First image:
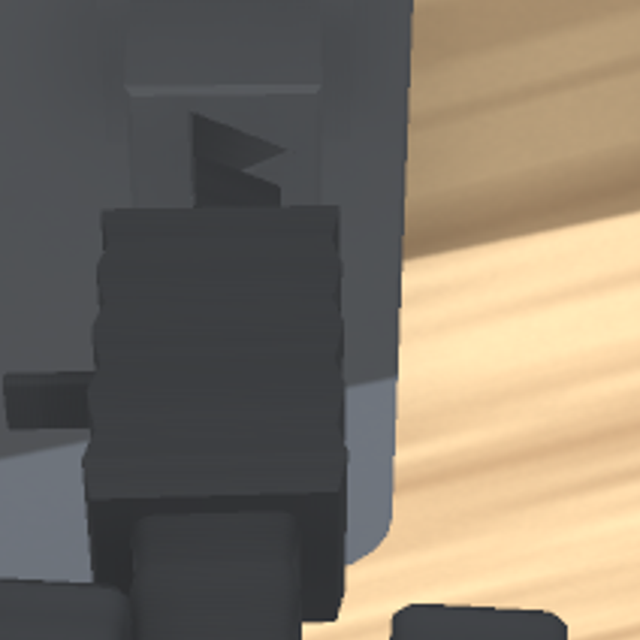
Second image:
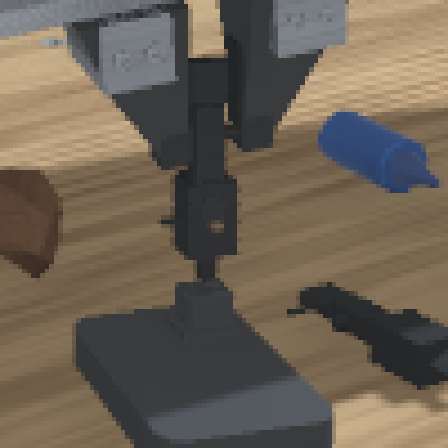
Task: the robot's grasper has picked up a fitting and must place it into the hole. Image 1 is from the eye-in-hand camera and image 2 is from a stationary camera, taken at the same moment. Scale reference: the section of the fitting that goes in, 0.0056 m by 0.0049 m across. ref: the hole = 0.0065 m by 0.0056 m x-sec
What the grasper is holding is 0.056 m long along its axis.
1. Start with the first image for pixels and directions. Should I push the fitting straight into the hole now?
Yes. It's lined up and straight, so push it straight in.
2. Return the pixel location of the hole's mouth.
x=225, y=153
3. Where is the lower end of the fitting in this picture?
x=224, y=185
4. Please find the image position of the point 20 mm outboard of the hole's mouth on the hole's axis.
x=220, y=418
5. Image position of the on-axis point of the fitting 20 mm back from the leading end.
x=219, y=458
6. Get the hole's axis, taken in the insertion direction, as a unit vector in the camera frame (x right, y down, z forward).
[-0.09, -0.63, 0.77]
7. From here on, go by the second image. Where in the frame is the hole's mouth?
x=204, y=287
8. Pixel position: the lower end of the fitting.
x=204, y=277
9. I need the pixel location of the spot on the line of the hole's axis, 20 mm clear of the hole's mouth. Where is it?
x=205, y=211
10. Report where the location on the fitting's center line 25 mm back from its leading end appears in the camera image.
x=205, y=182
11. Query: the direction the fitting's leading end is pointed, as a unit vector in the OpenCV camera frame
[0.05, 0.94, 0.33]
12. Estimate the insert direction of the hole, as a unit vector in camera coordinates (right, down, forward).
[0.05, 0.94, 0.33]
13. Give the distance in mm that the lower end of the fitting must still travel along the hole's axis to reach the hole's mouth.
2.7 mm
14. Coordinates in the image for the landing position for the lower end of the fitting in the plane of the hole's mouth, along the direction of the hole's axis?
x=204, y=287
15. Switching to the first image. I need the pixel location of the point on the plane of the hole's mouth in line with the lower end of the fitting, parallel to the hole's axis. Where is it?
x=225, y=153
